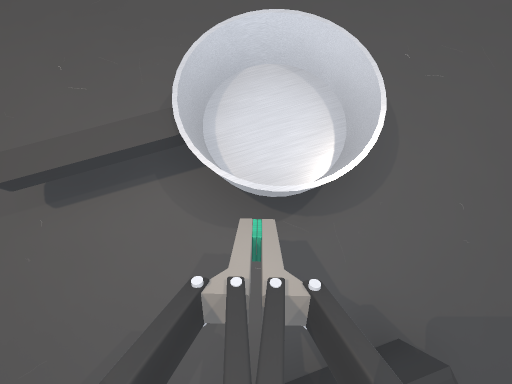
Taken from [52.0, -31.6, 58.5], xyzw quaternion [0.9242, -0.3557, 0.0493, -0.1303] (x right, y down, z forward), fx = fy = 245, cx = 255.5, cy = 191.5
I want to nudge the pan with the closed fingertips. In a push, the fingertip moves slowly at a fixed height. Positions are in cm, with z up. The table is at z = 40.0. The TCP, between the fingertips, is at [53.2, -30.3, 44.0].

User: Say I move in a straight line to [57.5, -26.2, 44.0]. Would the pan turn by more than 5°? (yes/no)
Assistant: no
